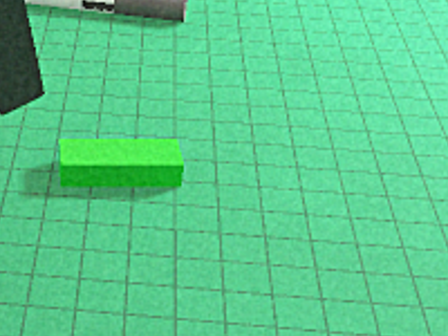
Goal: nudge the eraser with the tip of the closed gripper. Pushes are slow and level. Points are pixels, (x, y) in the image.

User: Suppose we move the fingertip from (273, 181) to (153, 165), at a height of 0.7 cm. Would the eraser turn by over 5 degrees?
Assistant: No.
